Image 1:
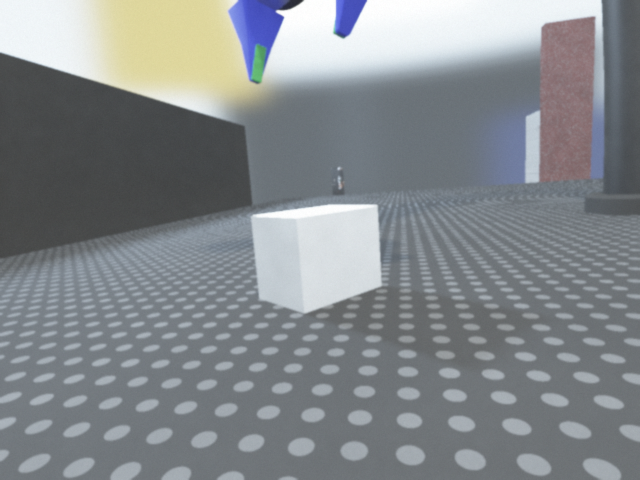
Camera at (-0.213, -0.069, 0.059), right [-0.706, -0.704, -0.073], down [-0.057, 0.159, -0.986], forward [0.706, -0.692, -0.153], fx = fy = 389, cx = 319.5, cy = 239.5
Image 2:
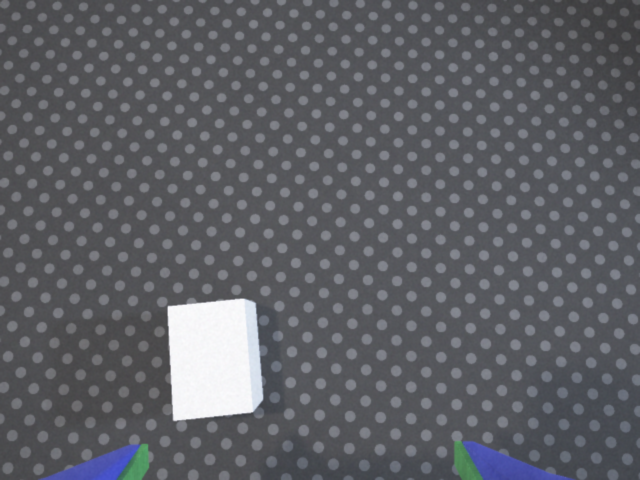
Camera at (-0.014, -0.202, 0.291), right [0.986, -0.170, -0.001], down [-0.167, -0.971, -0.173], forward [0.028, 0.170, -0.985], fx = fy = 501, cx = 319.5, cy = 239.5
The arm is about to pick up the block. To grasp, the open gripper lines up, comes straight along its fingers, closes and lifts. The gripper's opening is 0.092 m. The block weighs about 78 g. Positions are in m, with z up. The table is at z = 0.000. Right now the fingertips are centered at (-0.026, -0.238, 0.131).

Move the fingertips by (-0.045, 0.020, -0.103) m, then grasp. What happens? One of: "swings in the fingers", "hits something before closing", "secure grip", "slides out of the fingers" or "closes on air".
secure grip

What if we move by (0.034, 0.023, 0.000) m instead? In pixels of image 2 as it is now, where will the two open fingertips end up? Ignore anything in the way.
(248, 360) and (544, 357)

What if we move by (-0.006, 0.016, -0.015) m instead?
(139, 397) and (414, 395)

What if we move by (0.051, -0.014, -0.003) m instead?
(322, 470) and (623, 467)

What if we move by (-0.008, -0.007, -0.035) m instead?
(162, 454) and (412, 452)

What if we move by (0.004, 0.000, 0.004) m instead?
(155, 457) and (469, 453)

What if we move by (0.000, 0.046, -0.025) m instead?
(158, 307) and (409, 305)

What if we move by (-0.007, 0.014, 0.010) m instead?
(106, 417) and (428, 414)

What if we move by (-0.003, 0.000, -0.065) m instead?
(192, 418) and (407, 416)
